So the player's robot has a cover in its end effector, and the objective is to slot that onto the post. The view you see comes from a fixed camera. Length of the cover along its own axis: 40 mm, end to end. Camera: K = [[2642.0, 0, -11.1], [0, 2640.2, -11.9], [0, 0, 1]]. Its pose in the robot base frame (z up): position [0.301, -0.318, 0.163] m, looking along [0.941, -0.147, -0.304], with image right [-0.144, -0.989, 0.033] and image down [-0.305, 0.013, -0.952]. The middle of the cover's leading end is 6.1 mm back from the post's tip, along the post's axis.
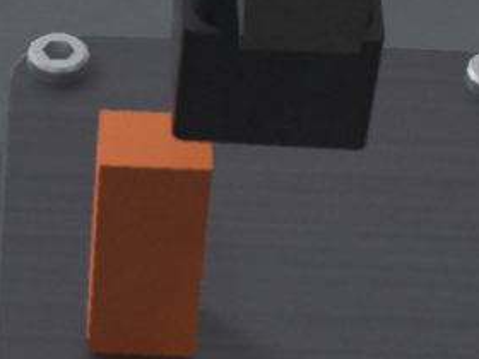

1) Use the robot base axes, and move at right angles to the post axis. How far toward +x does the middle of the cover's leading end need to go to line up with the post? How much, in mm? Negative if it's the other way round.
+1.7
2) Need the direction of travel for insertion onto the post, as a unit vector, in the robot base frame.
[0.36, -0.06, -0.93]
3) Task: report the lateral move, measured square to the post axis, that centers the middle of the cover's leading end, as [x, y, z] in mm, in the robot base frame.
[1.7, 9.4, 0.0]
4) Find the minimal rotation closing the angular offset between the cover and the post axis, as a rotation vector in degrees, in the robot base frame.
[-1, 0, 0]
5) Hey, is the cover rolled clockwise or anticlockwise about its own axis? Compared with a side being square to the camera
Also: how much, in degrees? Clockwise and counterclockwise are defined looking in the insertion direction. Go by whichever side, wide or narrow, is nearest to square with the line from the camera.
anticlockwise, 7 degrees
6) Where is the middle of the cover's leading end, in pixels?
[265, 93]
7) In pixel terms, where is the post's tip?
[155, 139]
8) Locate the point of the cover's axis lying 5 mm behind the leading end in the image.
[271, 51]
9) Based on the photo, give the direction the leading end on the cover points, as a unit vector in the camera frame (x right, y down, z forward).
[-0.03, 0.77, 0.63]
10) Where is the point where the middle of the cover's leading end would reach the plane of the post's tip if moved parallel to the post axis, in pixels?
[260, 143]
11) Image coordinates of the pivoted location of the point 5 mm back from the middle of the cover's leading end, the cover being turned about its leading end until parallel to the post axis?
[270, 51]
